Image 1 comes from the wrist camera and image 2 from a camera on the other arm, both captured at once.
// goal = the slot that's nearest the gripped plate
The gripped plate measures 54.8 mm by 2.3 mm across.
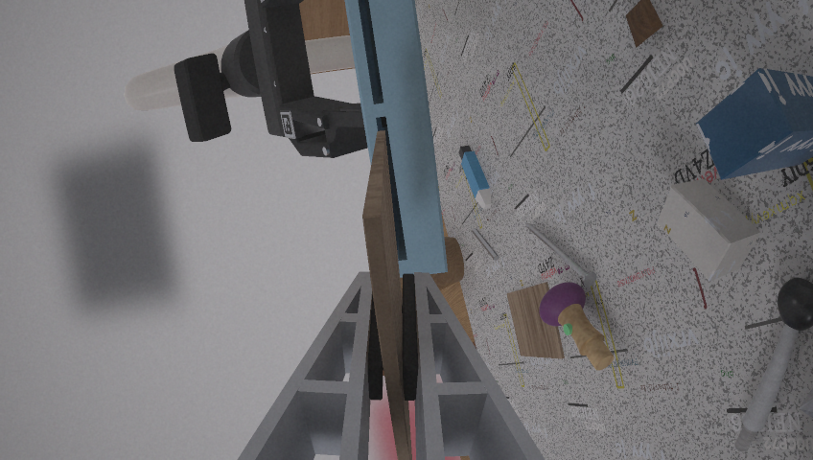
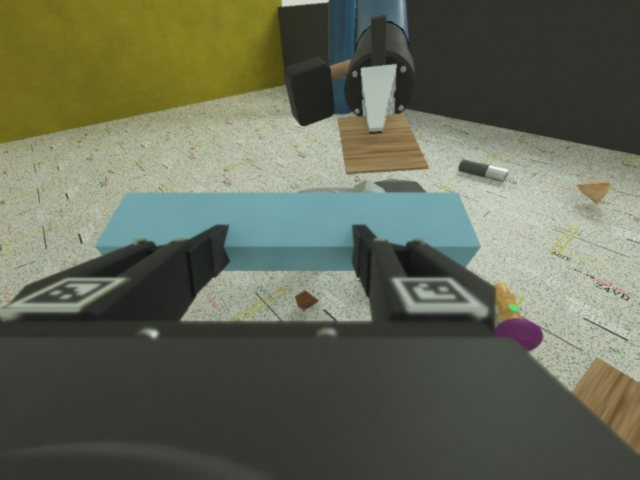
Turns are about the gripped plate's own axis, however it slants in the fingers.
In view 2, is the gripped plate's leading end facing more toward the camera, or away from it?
Toward
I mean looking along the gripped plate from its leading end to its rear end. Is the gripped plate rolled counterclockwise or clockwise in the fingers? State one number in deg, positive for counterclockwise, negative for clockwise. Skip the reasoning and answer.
-6
